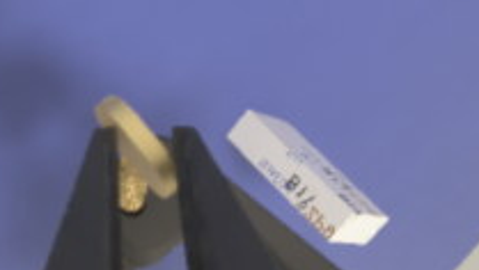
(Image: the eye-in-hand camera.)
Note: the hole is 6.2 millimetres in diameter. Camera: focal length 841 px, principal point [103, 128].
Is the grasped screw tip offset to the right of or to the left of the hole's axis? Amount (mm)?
1.0 mm left
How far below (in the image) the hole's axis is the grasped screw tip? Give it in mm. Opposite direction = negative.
0.5
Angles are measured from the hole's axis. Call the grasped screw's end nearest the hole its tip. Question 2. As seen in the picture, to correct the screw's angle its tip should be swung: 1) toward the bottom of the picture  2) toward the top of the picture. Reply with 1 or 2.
2
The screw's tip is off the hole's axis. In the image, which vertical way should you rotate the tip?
Up
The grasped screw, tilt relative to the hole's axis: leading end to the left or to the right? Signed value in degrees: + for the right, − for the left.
2
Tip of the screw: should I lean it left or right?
Left.
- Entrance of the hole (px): [131, 203]
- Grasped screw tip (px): [130, 198]
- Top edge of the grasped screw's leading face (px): [130, 185]
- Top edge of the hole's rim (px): [131, 190]
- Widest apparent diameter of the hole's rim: 27 px
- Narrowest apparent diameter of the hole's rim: 26 px
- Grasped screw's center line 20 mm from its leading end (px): [133, 174]
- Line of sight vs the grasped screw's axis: 14°
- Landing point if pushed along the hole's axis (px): [127, 205]
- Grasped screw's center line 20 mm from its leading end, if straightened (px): [137, 178]
